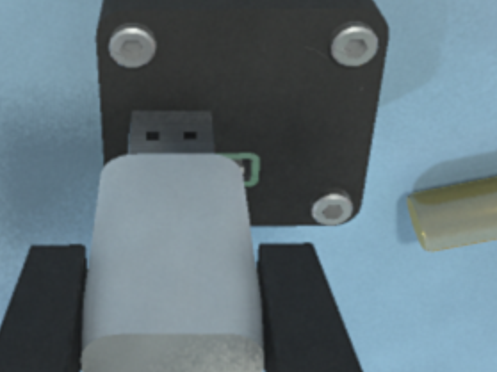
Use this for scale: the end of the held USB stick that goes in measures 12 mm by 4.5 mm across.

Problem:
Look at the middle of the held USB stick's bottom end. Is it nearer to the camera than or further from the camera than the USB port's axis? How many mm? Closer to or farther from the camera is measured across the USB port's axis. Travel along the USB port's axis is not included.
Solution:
Nearer, 12.9 mm
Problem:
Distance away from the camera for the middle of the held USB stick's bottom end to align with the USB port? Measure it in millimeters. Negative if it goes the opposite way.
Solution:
12.9
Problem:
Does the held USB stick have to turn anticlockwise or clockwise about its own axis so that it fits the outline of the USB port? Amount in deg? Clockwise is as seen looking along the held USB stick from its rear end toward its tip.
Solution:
0°
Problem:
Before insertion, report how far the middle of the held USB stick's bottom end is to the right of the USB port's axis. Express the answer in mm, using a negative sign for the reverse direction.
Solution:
-6.4
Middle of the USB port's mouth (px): [214, 170]
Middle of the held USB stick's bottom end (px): [171, 122]
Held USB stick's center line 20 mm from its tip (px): [171, 229]
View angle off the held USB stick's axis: 39°
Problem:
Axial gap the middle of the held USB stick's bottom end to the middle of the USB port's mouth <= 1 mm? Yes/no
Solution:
No
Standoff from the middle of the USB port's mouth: 3.2 mm
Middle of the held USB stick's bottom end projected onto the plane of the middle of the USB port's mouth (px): [171, 108]
